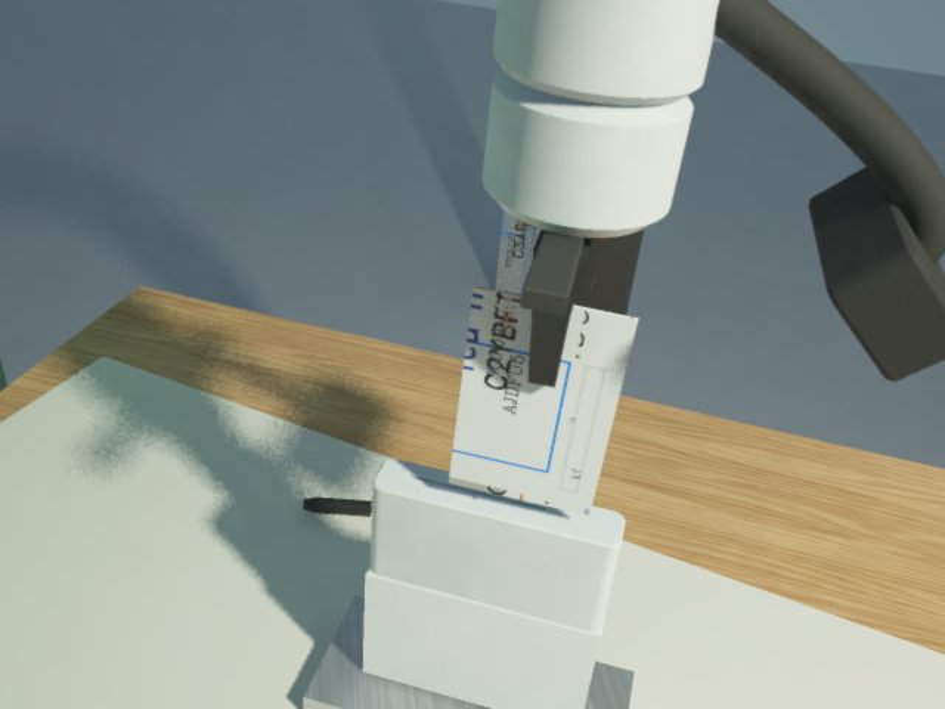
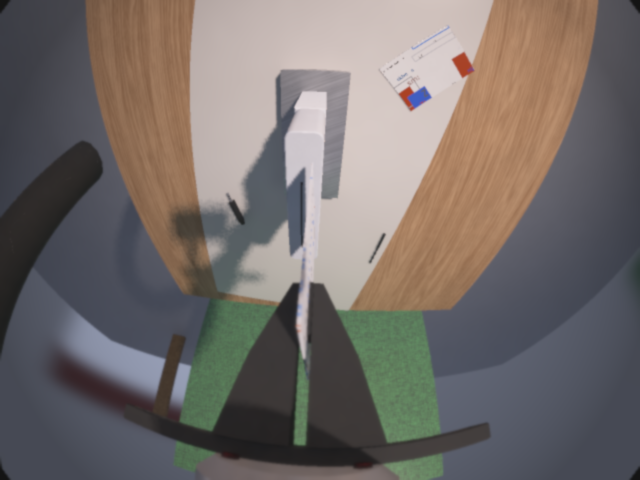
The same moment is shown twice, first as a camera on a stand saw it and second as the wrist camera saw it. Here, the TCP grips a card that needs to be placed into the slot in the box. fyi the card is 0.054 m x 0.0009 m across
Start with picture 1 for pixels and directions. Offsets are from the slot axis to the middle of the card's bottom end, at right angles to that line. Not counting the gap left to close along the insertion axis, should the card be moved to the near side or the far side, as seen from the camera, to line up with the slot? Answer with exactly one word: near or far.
far
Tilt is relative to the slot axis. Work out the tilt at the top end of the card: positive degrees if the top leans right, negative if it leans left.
+2°
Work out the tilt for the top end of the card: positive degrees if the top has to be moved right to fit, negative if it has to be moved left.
-2°
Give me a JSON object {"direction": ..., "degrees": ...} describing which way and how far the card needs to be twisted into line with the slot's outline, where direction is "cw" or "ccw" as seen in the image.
{"direction": "cw", "degrees": 3}
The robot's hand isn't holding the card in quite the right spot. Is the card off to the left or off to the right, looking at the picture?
It's off to the right.
